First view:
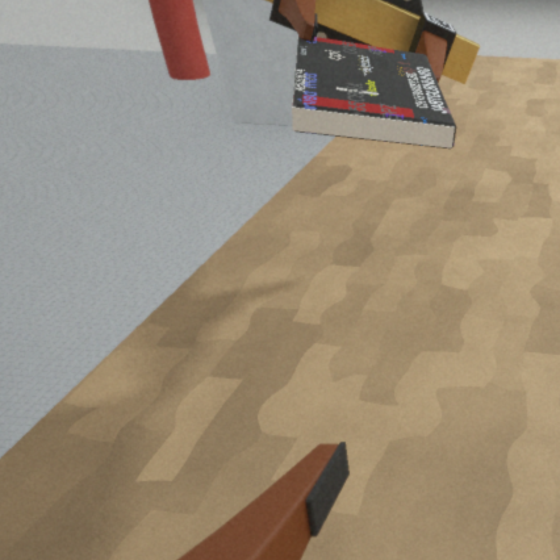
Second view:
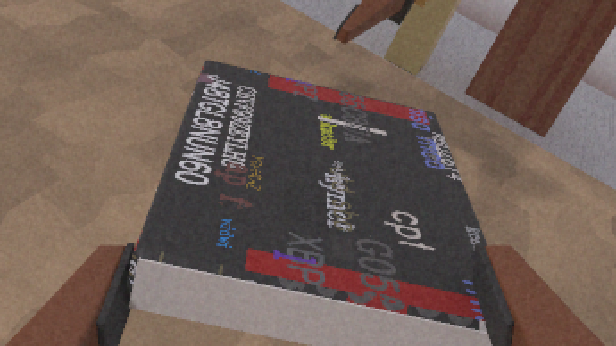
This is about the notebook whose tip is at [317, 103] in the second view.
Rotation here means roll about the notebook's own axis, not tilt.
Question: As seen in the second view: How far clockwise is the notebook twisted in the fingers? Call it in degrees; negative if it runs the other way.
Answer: 14
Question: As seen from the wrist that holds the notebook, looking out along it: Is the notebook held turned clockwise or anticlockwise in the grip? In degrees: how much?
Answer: clockwise, 14 degrees
